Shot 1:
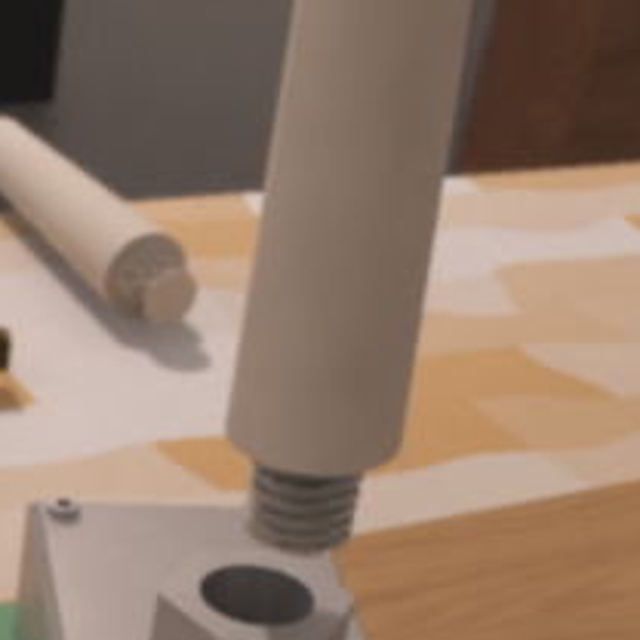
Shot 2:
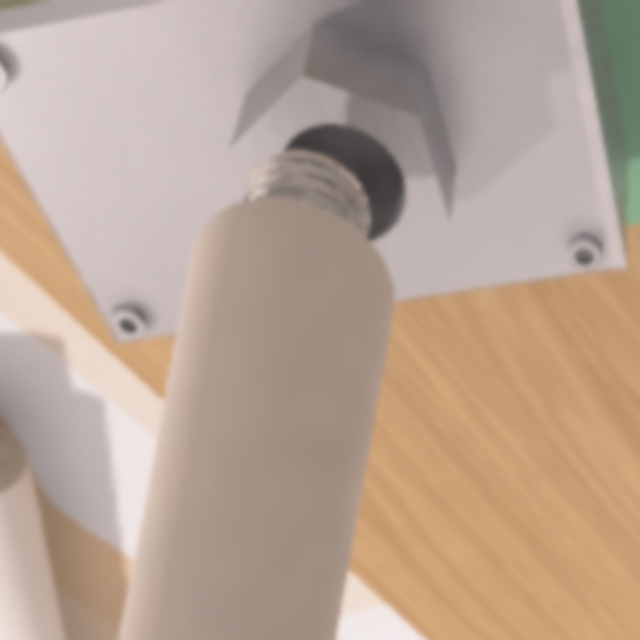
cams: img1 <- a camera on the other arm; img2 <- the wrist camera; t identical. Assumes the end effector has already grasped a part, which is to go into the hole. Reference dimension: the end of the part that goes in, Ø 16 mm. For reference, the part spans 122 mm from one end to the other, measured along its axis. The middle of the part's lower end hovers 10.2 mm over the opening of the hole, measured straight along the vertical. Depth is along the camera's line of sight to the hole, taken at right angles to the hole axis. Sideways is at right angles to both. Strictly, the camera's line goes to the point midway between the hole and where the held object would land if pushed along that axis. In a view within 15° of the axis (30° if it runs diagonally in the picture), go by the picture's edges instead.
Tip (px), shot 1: [296, 531]
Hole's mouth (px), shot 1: [256, 594]
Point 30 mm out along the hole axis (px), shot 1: [294, 414]
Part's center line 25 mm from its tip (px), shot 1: [321, 375]
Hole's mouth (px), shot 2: [342, 186]
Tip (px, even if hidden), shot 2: [309, 204]
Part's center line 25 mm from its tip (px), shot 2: [284, 340]
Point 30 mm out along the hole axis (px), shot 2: [313, 332]
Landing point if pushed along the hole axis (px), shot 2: [319, 157]
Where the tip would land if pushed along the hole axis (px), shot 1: [283, 589]
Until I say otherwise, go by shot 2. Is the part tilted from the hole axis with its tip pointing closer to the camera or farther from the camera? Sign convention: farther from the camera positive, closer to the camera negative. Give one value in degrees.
-2
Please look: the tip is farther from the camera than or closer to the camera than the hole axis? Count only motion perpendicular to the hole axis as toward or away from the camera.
Closer
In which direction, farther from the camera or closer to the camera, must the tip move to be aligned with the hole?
Farther
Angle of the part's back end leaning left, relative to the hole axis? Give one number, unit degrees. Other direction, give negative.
-1
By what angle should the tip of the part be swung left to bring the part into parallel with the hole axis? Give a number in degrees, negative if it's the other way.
-1
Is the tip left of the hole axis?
Yes
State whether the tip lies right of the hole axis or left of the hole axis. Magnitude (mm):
3.6 mm left
